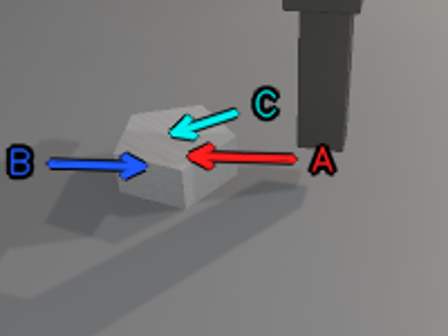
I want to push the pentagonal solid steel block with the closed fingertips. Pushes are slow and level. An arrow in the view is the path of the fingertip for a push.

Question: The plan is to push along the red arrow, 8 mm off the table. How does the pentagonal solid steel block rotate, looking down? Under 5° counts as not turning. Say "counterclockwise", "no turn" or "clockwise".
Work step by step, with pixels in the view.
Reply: The push goes from [292, 158] to [192, 156].
In the view, it goes mostly left.
The center of mass is at [175, 153].
The push's line passes through the center of mass.
Pushing left, through the center of mass, slides it with almost no turn.
Answer: no turn
